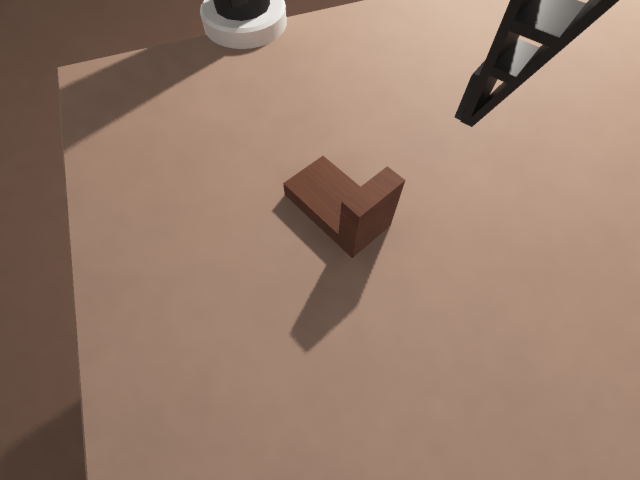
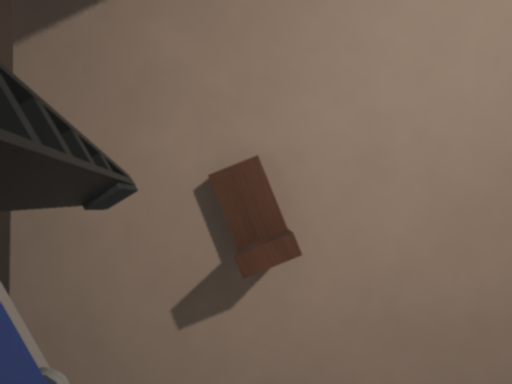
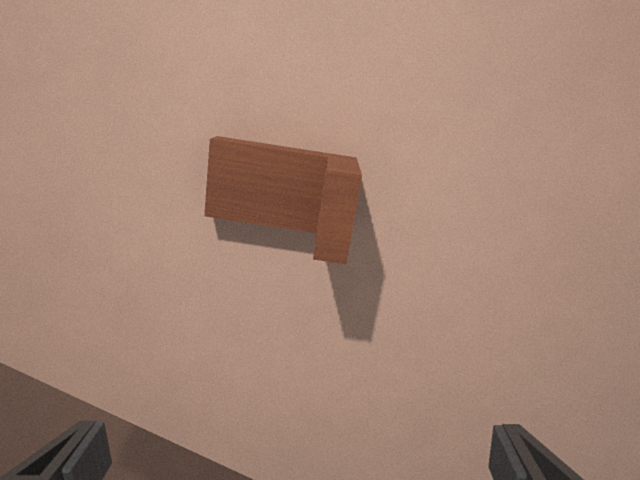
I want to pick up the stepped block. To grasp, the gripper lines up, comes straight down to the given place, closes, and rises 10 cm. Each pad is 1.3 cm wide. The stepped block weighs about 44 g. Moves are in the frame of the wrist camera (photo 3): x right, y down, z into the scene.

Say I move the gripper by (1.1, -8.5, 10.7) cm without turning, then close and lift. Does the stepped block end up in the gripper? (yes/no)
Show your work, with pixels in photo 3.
Open fingertips: (234, 168) and (430, 166)
Their height above the table: 3.1 cm
Way in: clear.
The fingers overlap it by 2.4 cm from their tips.
Width at the pads: 1.6 cm
Once gripped, the pads press on it head-on.
Weight: about 44 g
Center of mass: (299, 193), 2.7 cm horizontally from the middle of where it's gripped
The pads can hold that.
Answer: yes
